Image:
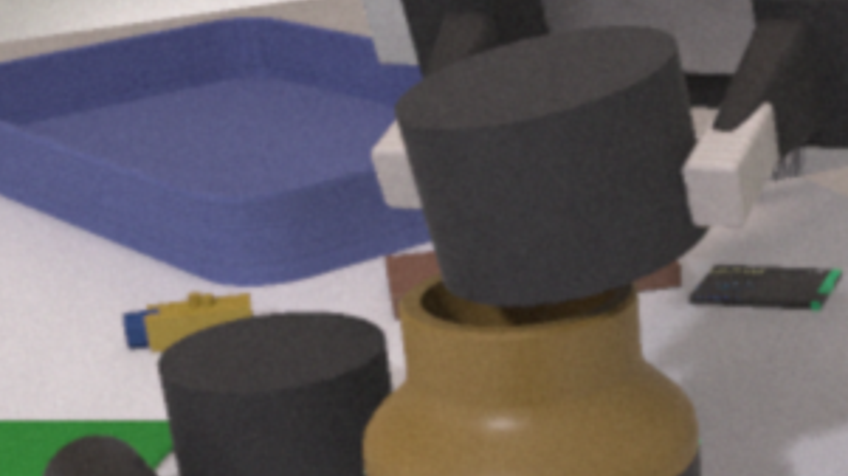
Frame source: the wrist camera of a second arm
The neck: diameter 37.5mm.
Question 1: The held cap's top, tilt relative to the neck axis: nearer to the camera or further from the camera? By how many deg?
nearer, 3 deg
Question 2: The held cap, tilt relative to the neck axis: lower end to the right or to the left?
right
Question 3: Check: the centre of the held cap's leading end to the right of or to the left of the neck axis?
right
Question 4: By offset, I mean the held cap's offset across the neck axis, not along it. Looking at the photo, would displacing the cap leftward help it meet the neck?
Yes
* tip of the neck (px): (518, 292)
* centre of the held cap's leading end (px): (576, 246)
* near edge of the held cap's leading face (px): (584, 297)
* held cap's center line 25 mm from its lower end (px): (538, 88)
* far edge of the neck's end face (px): (516, 257)
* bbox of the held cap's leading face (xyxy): [443, 191, 712, 307]
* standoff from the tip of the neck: 6.5 mm
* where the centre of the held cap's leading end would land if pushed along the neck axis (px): (580, 286)
